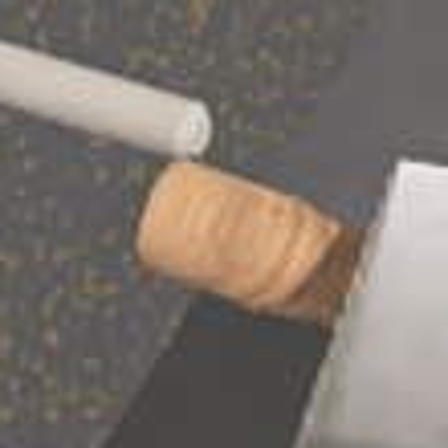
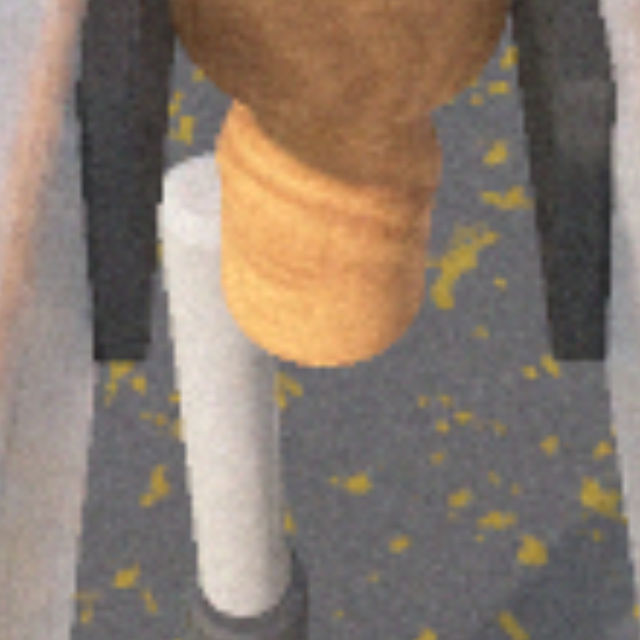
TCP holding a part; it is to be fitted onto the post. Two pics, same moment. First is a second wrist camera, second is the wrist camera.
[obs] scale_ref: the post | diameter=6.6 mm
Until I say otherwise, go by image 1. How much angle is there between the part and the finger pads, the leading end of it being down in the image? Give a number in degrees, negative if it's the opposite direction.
-3
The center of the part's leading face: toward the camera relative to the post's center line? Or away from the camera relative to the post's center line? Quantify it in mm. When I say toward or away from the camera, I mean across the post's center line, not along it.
Toward, 3 mm
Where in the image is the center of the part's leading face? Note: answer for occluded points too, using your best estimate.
(165, 213)
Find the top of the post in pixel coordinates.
(201, 135)
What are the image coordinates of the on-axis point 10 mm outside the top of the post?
(284, 162)
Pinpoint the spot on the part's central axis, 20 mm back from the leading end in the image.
(338, 277)
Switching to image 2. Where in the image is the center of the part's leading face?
(322, 279)
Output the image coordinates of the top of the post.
(210, 189)
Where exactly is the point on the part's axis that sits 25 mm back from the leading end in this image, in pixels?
(335, 18)
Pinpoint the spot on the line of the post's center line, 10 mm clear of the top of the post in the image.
(202, 95)
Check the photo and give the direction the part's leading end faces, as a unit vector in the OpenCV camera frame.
[0.01, 0.68, 0.73]
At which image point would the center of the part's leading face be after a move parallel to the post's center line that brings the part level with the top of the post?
(322, 283)
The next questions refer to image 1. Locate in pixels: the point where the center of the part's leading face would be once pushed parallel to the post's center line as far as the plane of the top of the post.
(162, 211)
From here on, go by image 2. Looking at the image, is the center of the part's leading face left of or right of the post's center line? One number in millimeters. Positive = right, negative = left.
6
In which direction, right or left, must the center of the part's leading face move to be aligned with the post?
Left
